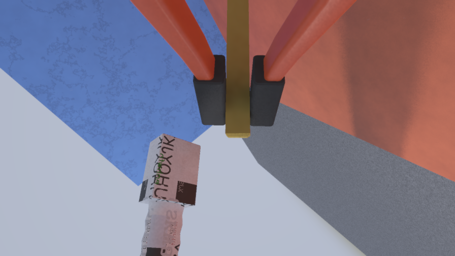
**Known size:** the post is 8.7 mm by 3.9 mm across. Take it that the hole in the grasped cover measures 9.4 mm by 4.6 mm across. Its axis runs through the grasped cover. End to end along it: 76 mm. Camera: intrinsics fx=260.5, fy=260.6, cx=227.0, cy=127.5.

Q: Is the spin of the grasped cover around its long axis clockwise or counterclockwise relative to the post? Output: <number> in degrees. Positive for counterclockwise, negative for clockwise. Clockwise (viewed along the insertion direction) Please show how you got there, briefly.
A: Across its leading end, its midline runs from [155, 137] to [193, 149]
Matched to the post, that would run from [155, 143] to [196, 143]
So it's rolled about 44° clockwise
Final answer: -44

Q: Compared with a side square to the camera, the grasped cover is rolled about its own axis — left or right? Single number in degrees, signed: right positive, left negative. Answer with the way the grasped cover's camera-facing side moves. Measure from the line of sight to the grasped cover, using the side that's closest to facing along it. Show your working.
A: Across its leading end, its midline runs from [155, 137] to [193, 149]
Square to the camera, that would run from [153, 141] to [196, 146]
So it's rolled about 25° right
Final answer: 25

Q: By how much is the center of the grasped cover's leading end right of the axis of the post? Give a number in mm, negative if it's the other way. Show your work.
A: Leading end at [175, 143], post at [237, 137]
Gap along the axis ≈ 1.9 mm
Pushed straight on, it lands at [176, 138]
Its miss has a component of 61.8 px left
Scale that way ≈ 2.78 px/mm
Offset = 61.8 / 2.78 = 22.2 mm
Final answer: -22.2

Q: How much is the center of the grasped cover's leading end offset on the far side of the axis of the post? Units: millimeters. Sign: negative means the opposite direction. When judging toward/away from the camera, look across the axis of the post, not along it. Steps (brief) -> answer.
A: Leading end at [175, 143], post at [237, 137]
Gap along the axis ≈ 1.9 mm
Pushed straight on, it lands at [176, 138]
Its miss has a component of 3.6 px away from the camera
Scale that way ≈ 0.65 px/mm
Offset = 3.6 / 0.65 = 5.5 mm
Final answer: 5.5

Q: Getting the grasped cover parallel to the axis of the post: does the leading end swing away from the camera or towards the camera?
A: towards

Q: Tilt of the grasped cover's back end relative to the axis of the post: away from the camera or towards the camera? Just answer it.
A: towards

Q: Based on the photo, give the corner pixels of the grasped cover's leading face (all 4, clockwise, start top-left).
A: [149, 142], [162, 132], [201, 145], [186, 153]

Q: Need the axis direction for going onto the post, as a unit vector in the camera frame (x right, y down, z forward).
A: [0.01, -0.96, 0.27]

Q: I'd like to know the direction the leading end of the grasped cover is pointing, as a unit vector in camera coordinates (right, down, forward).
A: [0.04, -0.89, 0.46]

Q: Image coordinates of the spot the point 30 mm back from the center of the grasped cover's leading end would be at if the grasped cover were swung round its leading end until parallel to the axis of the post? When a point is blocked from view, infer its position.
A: [169, 231]

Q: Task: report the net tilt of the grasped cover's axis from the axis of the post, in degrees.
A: 12 degrees
